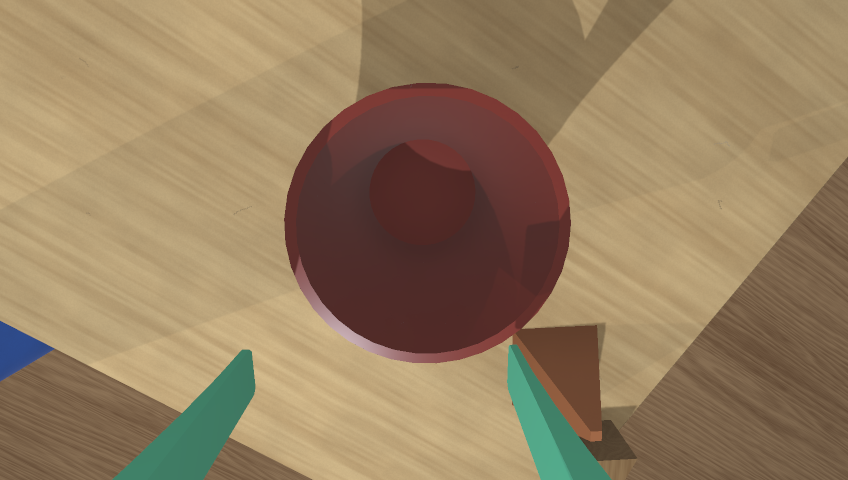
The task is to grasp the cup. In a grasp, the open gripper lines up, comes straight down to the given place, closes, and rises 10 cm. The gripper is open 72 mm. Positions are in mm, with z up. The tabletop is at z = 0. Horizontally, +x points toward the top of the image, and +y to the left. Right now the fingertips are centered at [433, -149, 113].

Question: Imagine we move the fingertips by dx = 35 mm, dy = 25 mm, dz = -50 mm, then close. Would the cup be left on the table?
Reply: No

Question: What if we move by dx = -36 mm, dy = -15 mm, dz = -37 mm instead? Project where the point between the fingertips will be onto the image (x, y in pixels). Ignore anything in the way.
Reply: [429, 401]

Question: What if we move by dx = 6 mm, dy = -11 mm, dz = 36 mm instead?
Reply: [424, 429]
